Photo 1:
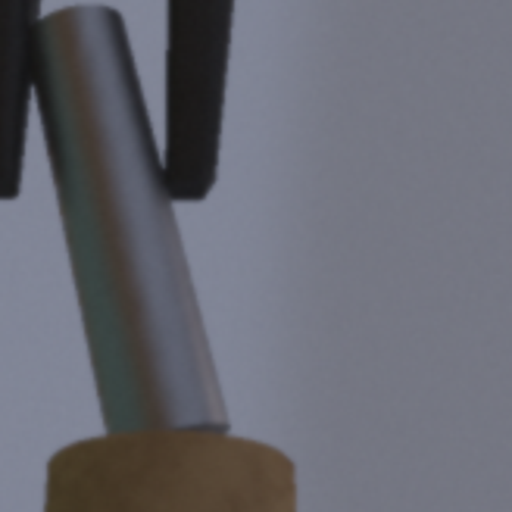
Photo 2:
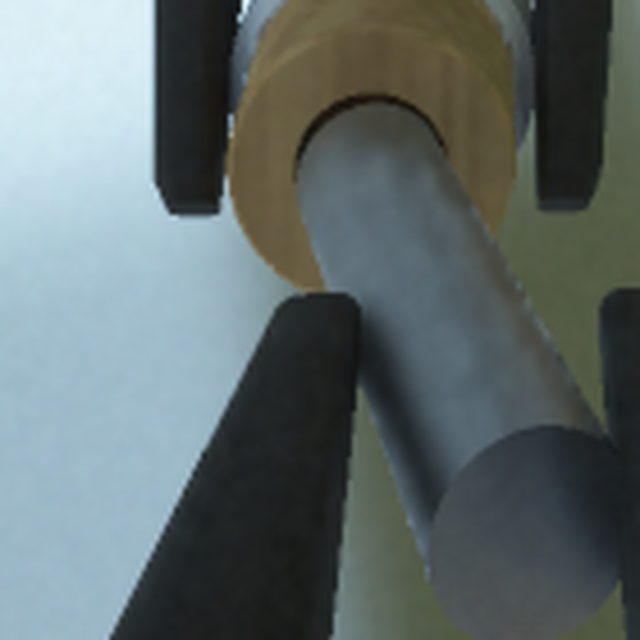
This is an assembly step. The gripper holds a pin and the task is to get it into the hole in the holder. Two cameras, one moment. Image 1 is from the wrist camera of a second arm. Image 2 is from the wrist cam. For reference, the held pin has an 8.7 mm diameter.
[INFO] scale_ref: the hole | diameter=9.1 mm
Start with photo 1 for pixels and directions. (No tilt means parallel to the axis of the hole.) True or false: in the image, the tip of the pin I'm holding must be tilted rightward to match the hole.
False
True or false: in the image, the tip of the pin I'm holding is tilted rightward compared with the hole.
True
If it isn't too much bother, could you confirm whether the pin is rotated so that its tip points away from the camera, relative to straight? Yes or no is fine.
Yes
